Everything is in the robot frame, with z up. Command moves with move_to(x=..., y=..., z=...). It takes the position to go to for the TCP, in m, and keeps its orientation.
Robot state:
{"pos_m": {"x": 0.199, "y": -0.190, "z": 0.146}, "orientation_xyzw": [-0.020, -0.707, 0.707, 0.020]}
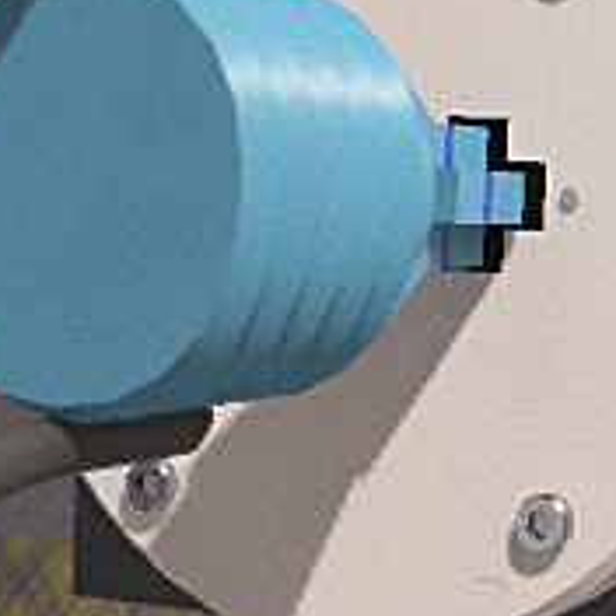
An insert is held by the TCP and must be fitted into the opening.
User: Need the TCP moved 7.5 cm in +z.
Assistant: move_to(x=0.199, y=-0.190, z=0.221)
